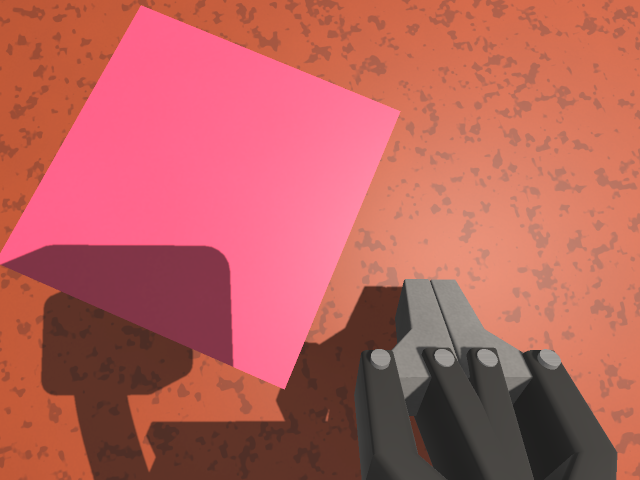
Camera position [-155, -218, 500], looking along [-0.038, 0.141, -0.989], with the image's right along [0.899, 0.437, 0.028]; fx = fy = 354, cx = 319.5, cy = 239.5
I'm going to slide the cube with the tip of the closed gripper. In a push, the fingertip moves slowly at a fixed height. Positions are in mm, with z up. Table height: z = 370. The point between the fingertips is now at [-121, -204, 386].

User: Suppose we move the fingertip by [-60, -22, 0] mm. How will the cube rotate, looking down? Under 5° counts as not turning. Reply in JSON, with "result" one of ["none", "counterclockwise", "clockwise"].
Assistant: {"result": "clockwise"}

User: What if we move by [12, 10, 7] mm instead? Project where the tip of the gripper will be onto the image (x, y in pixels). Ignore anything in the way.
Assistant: [482, 287]

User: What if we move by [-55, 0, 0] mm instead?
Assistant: [271, 226]
